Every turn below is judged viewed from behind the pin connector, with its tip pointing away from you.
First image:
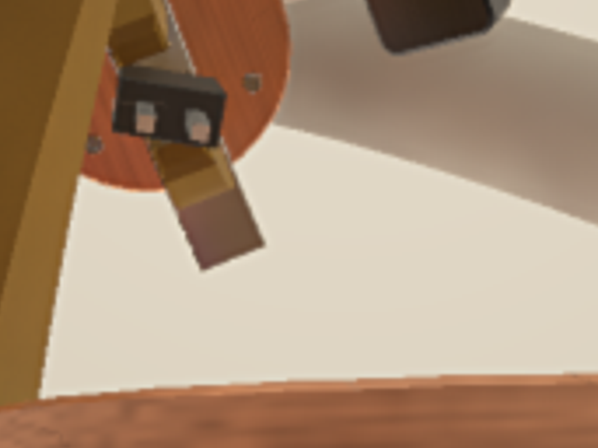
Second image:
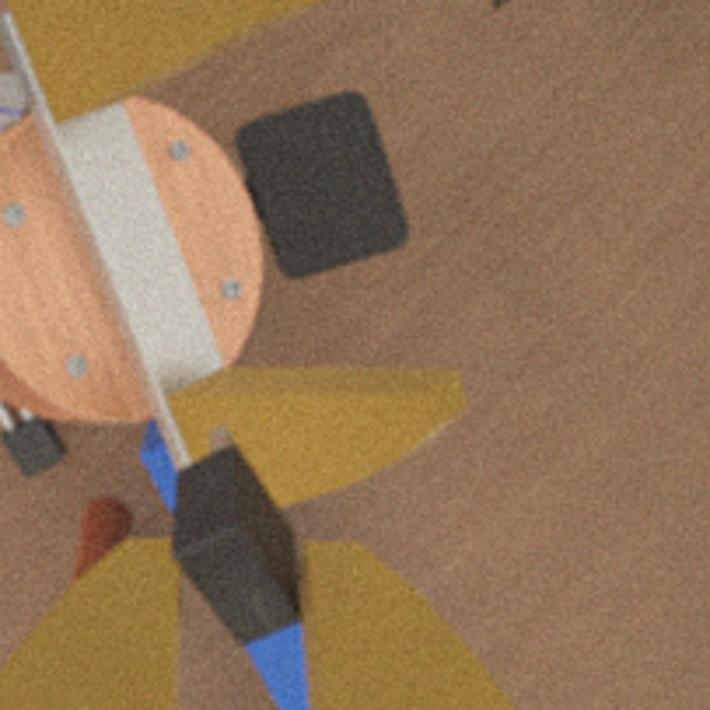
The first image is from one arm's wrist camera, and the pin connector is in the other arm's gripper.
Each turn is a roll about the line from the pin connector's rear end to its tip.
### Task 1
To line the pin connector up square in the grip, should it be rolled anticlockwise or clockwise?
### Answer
Clockwise
